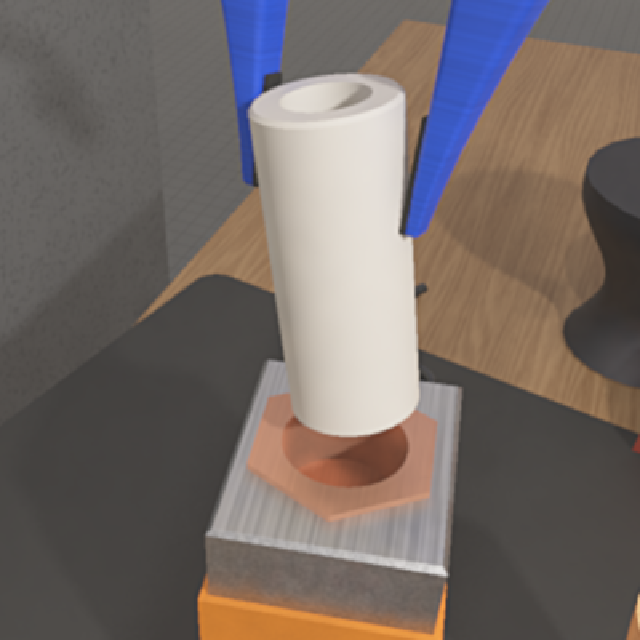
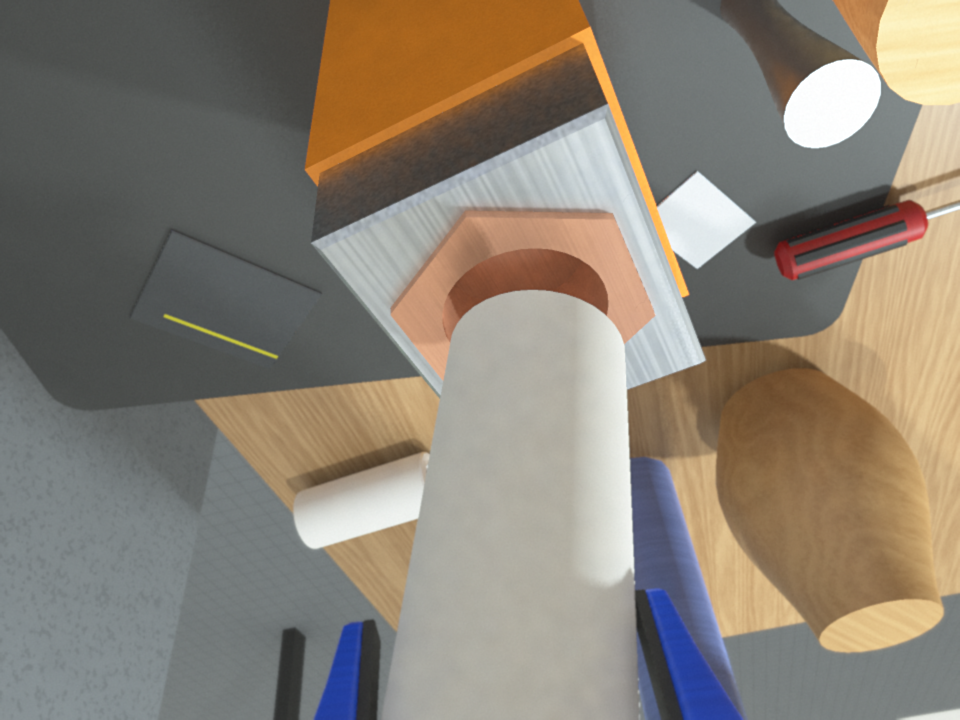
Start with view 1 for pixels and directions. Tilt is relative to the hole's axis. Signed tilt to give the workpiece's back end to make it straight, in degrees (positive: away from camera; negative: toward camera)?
-4.8°
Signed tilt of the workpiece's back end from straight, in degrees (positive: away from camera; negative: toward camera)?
+4.8°
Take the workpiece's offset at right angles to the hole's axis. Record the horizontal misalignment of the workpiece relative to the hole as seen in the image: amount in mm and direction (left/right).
1 mm right
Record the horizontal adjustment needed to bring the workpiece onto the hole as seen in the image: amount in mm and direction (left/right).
1 mm left
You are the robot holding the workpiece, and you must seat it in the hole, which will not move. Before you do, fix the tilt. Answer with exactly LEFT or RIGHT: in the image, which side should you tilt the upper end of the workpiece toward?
RIGHT
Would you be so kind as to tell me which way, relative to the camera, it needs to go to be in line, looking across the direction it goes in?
Toward the camera
